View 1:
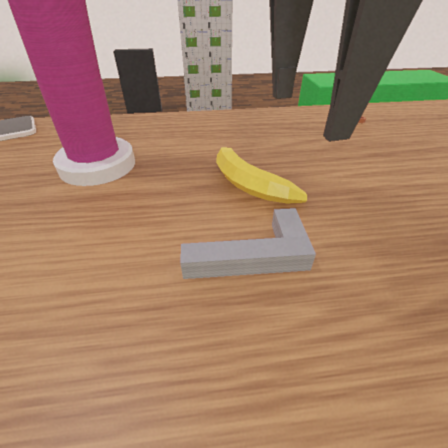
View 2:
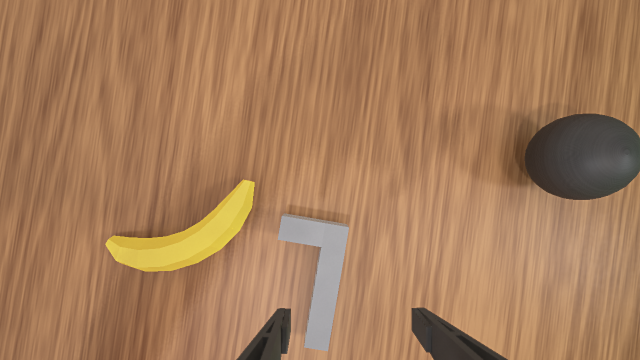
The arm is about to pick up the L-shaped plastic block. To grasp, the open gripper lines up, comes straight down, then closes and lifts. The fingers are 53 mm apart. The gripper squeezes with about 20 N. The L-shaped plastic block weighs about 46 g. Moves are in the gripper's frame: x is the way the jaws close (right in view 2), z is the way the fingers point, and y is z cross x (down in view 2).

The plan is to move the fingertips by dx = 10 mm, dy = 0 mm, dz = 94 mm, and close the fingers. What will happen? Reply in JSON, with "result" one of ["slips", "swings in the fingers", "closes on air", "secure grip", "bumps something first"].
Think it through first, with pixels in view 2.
Open fingertips: [313, 259] and [380, 259]
Their height above the table: 27 mm
Way in: clear.
Between the pads: nothing. They close 8 mm short of it.
Answer: {"result": "closes on air"}

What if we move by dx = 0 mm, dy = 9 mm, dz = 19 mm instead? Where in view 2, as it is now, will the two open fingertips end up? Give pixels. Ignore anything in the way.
[294, 317] and [397, 317]

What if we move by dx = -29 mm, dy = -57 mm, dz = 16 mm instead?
[237, 189] and [343, 189]

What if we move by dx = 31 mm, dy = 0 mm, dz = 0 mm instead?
[360, 319] and [479, 318]

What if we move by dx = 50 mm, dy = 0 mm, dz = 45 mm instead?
[379, 282] and [466, 282]

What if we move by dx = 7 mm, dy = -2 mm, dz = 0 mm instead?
[308, 315] and [427, 315]

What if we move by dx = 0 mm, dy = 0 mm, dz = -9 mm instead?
[289, 331] and [419, 330]

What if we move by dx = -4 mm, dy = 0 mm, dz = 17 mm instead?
[286, 303] and [392, 302]
